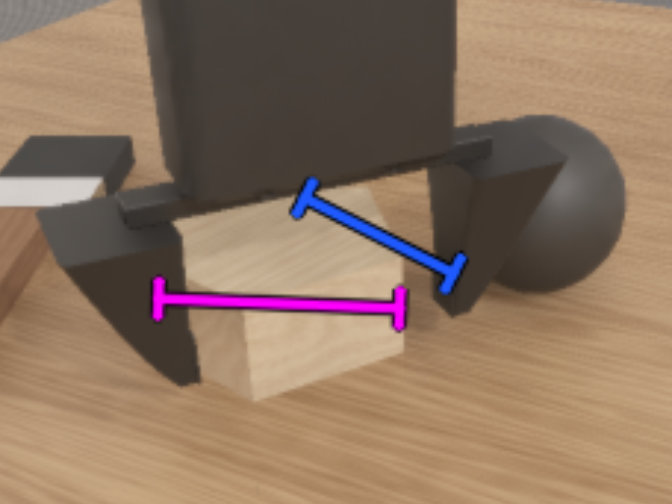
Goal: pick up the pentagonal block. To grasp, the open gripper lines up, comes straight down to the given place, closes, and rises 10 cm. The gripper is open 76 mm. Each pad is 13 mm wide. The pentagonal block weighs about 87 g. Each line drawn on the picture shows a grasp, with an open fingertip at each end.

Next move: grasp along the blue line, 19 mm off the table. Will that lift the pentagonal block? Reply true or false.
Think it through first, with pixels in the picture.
Open fingertips: (304, 197) and (453, 273)
Way in: clear.
The fingers overlap it by 14 mm from their tips.
They meet a corner or a slope.
That's too steep for friction to hold.
Answer: false
